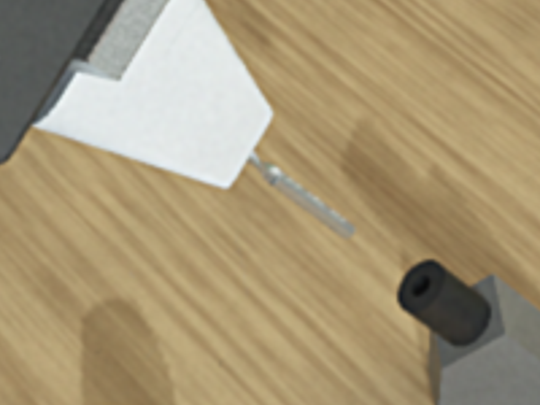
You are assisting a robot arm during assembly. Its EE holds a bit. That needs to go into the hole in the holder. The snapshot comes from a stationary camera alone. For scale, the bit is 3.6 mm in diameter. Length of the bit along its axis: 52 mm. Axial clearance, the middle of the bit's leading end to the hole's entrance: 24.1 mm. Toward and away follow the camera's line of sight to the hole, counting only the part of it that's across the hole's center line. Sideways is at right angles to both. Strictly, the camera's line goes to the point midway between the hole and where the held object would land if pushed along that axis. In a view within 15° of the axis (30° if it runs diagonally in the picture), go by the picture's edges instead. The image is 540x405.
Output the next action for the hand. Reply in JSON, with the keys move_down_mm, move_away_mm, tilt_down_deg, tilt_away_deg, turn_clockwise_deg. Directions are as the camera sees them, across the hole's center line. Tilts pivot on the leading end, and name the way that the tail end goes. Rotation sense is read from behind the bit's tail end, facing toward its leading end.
{"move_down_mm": 0.0, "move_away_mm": 0.2, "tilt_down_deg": 0, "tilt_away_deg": 0, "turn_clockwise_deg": 0}
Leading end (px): (349, 232)
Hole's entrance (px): (420, 286)
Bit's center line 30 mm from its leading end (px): (250, 158)
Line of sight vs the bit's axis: 51.4°
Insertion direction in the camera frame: [0.63, 0.46, 0.63]
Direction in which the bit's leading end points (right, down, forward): [0.63, 0.46, 0.63]
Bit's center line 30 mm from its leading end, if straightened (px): (250, 158)
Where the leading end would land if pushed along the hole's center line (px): (421, 286)
